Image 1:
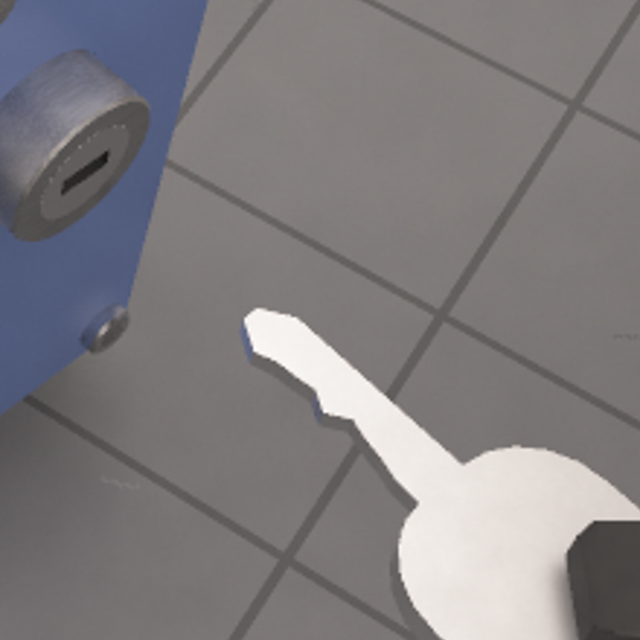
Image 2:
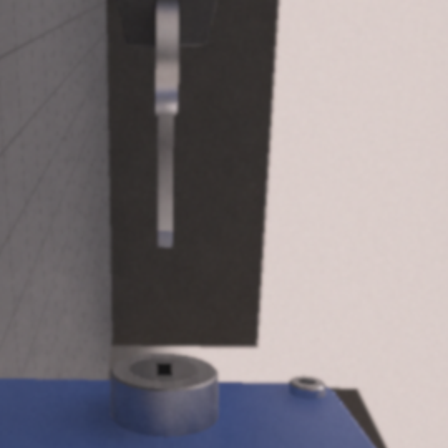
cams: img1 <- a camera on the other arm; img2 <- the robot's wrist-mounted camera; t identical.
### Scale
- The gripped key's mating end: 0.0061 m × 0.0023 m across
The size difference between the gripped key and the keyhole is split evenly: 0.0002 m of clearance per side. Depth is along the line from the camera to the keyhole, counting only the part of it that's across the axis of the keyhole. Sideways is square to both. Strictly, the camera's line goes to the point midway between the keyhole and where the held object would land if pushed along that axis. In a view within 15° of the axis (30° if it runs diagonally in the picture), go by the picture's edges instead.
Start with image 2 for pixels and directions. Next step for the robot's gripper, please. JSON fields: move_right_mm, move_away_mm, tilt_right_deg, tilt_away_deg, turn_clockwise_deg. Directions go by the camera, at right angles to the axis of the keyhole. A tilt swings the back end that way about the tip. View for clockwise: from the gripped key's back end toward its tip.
{"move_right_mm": 0.0, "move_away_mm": 0.0, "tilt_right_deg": 0, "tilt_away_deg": 0, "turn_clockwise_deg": 0}
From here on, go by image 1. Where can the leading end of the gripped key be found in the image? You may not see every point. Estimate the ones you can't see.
[248, 320]
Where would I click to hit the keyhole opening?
[84, 172]
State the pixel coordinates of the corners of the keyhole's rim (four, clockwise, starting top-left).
[63, 181], [109, 148], [106, 164], [59, 196]
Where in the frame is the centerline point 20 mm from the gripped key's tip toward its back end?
[414, 470]
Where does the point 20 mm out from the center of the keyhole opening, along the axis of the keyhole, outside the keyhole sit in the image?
[234, 308]
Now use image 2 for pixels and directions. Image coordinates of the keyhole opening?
[164, 369]
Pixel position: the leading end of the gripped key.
[165, 246]
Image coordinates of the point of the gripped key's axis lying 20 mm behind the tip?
[165, 129]
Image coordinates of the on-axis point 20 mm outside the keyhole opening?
[164, 255]
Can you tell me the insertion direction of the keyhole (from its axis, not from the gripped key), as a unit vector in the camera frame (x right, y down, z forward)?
[0.00, 1.00, 0.06]
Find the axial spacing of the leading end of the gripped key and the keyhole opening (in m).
0.0217
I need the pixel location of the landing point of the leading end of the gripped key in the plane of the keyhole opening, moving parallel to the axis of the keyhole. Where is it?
[164, 369]
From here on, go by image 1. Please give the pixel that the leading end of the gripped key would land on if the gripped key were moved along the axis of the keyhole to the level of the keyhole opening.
[84, 172]
